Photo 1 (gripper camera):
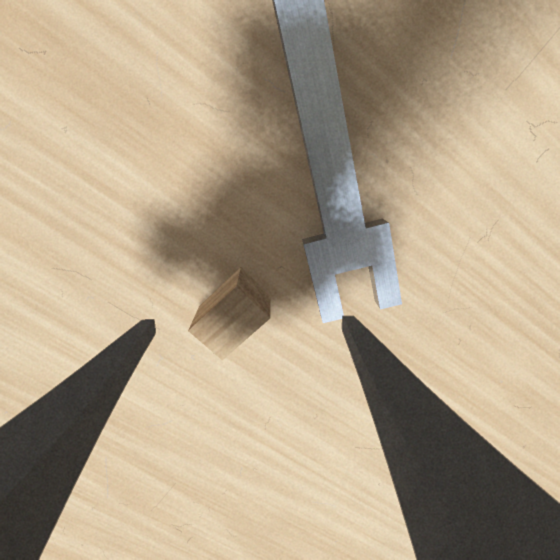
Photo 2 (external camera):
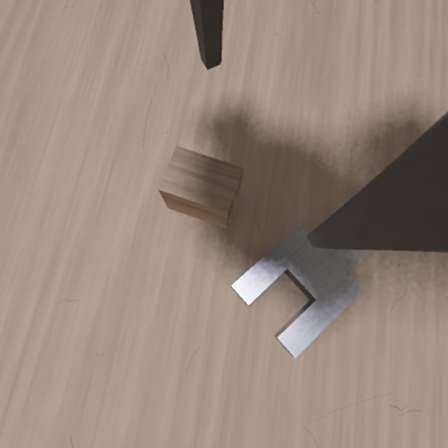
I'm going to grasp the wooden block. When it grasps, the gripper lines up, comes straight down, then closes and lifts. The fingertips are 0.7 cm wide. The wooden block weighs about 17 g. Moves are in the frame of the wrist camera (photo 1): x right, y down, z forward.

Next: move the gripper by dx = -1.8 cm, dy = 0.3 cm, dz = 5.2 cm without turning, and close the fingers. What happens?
It's held firmly, and lifts cleanly.

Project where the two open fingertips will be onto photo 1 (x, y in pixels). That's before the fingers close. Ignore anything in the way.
(154, 320) and (293, 317)
